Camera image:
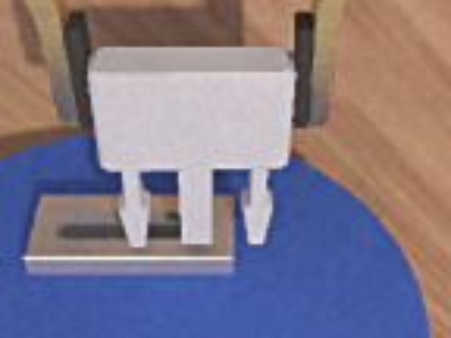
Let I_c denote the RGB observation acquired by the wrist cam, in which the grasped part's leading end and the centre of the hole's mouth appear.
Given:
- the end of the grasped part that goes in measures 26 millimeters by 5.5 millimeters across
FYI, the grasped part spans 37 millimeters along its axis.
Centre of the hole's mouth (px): (132, 224)
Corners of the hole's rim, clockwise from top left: (60, 211), (208, 211), (206, 238), (54, 238)
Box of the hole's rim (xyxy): [54, 211, 208, 238]
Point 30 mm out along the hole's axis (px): (112, 89)
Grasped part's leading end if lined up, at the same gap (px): (131, 217)
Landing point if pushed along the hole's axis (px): (197, 241)

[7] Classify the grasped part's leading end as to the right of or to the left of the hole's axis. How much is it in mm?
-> Right, 11.3 mm

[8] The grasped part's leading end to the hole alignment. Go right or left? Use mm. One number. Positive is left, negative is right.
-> 11.3

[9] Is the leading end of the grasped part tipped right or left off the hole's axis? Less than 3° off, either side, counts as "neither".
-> neither

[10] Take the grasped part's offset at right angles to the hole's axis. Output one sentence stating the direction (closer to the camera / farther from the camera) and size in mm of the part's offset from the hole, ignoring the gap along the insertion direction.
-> The part is 6.1 mm closer to the camera.

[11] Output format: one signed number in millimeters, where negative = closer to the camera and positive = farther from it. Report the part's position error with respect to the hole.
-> -6.1

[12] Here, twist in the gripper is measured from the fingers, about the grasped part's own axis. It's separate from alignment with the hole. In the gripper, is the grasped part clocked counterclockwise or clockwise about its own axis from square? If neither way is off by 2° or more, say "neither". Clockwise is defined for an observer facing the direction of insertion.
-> Counterclockwise

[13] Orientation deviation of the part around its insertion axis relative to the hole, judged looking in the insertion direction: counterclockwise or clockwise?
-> counterclockwise
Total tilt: 2°
